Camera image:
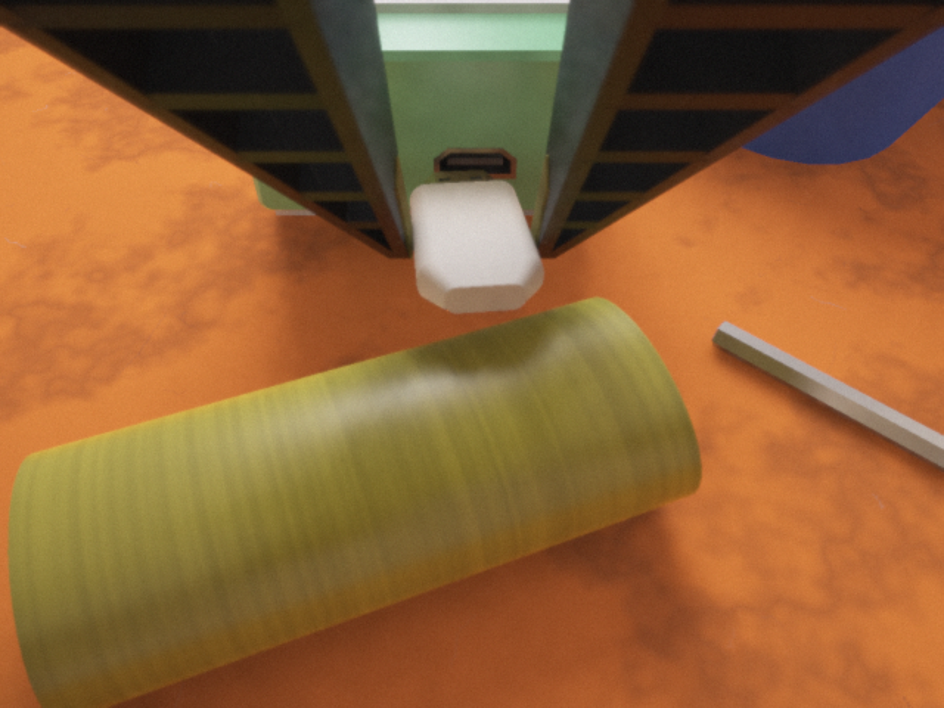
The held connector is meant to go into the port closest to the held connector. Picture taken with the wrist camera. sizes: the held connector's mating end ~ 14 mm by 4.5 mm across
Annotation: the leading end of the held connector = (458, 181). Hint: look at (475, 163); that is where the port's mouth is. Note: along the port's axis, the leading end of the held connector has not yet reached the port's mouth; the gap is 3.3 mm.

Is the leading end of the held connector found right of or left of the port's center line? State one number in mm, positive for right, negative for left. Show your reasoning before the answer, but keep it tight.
Tip at (458, 181), port at (475, 163)
Gap along the axis ≈ 3.3 mm
Pushed straight in, it lands at (458, 171)
Its miss has a component of 16.4 px left
Scale that way ≈ 4.93 px/mm
Offset = 16.4 / 4.93 = 3.3 mm
=> -3.3

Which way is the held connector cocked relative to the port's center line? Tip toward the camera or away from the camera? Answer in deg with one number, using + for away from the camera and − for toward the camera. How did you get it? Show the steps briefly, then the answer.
If it were straight, the held connector would be seen about 35° from end-on
It's seen about 23° from end-on
Its rear end leans 35 - 23 = 12° toward the camera, so its tip points away from the camera
=> 12

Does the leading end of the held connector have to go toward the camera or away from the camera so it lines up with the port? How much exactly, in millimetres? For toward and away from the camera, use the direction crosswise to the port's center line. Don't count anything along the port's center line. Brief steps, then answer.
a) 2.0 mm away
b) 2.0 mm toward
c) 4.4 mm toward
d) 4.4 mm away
Tip at (458, 181), port at (475, 163)
Gap along the axis ≈ 3.3 mm
Pushed straight in, it lands at (458, 171)
Its miss has a component of 8.5 px away from the camera
Scale that way ≈ 4.21 px/mm
Offset = 8.5 / 4.21 = 2.0 mm
=> b
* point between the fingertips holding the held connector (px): (471, 244)
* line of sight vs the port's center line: 34°
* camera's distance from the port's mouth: 15.5 cm
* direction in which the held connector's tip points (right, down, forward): [-0.10, -0.57, 0.81]
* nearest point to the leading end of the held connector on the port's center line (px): (475, 173)
